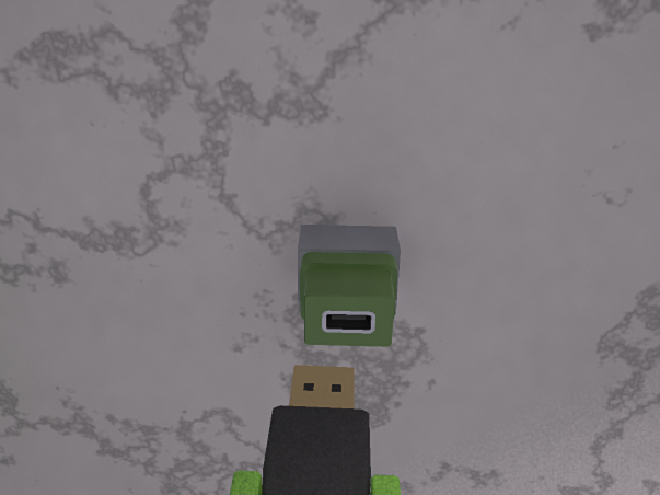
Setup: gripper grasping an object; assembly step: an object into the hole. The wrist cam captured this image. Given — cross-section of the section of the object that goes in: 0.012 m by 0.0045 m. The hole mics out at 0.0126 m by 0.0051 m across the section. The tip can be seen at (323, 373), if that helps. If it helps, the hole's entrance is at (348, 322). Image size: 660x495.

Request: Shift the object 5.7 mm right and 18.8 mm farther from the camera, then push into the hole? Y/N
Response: No. Swing the object's tail end 2° closer to the camera, pivoting on its tip. Then make that move, and push it straight in.
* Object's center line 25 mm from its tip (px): (316, 492)
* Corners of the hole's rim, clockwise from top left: (326, 313), (371, 315), (370, 330), (326, 328)
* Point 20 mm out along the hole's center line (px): (349, 374)
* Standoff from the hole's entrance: 39.9 mm
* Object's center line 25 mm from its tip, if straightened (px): (319, 487)
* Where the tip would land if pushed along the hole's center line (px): (328, 264)
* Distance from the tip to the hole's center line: 19.6 mm
